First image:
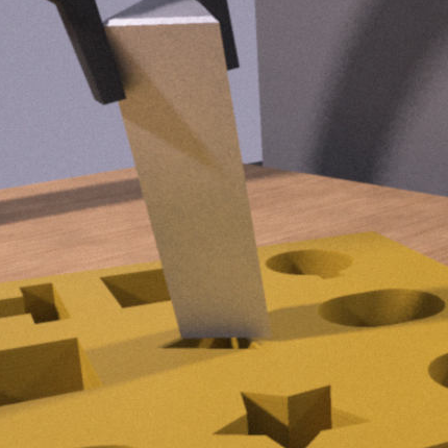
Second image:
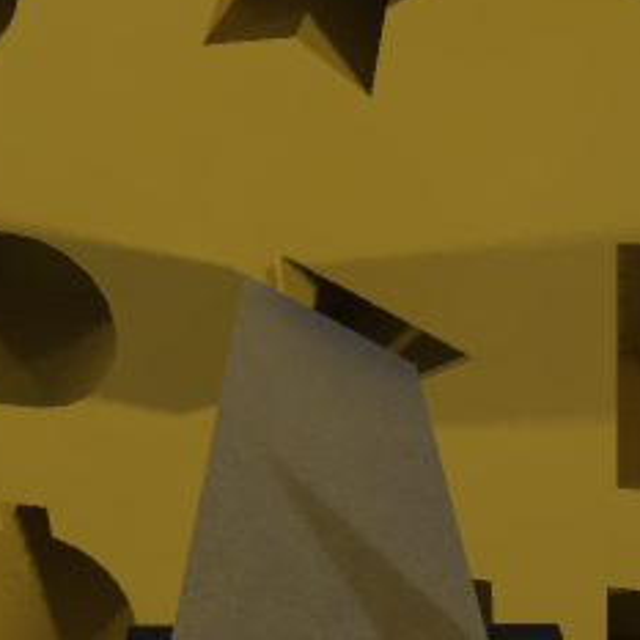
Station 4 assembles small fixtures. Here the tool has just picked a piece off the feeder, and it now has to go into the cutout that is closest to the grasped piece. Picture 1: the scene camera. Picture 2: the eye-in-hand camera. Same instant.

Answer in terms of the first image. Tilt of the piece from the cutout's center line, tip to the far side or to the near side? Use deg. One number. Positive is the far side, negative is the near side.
22
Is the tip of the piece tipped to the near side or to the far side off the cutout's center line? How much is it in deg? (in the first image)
22° to the far side
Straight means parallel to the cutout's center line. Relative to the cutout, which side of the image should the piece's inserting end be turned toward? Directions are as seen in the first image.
Left
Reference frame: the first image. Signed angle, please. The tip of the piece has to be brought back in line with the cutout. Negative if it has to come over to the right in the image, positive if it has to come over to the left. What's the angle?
6°
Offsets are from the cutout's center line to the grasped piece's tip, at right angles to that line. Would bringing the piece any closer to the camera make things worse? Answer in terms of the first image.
No
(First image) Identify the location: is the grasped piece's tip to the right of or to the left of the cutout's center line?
Right
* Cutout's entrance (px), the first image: (215, 337)
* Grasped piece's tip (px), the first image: (230, 321)
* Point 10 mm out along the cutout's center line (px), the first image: (213, 311)
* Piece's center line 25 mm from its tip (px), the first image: (220, 269)
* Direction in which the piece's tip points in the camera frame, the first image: [0.05, 0.74, 0.67]
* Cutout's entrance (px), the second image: (345, 348)
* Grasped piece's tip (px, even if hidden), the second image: (304, 364)
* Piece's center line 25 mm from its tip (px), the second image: (303, 417)
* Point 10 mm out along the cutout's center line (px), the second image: (335, 384)
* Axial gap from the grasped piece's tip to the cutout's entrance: 5 mm
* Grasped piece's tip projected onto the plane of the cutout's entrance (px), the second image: (309, 348)
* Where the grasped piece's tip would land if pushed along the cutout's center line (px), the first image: (231, 333)
